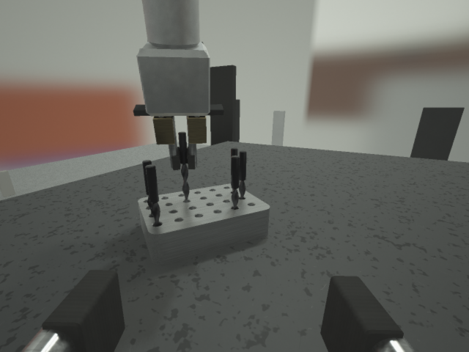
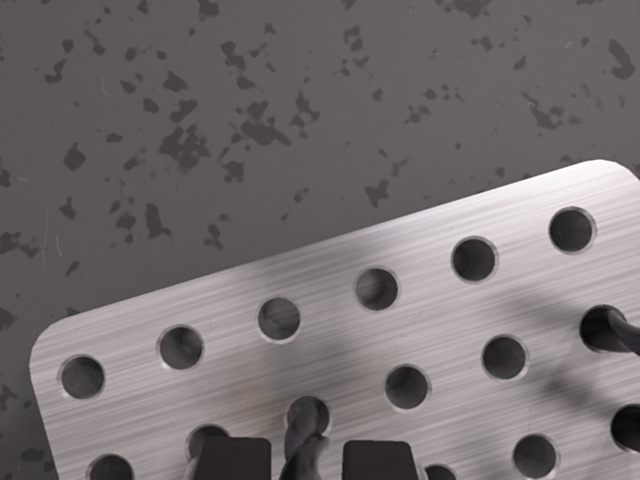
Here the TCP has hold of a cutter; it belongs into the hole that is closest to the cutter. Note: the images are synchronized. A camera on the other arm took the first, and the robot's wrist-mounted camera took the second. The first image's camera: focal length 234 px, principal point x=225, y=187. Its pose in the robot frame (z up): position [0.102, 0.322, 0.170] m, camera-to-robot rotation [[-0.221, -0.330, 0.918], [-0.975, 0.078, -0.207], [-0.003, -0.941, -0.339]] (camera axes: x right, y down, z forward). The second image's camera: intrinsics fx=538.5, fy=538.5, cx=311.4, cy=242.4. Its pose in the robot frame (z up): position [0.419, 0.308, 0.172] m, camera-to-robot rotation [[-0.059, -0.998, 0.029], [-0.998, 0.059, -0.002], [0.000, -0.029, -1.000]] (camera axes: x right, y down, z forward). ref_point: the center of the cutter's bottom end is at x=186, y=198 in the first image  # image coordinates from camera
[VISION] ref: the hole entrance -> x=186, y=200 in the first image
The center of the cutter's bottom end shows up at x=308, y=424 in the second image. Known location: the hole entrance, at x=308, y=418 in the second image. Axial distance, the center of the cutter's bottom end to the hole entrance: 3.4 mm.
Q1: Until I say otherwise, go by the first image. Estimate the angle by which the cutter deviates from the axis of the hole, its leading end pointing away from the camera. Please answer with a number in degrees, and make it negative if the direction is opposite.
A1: 0
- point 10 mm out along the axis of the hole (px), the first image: x=186, y=193
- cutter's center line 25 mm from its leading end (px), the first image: x=185, y=179
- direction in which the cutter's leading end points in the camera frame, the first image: [0.00, 0.94, 0.34]
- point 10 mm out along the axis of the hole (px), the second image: x=308, y=433
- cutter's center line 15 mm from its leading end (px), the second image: x=307, y=448
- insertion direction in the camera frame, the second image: [0.00, 0.03, 1.00]
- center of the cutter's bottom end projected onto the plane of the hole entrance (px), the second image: x=308, y=419
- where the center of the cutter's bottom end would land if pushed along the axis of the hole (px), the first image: x=186, y=201
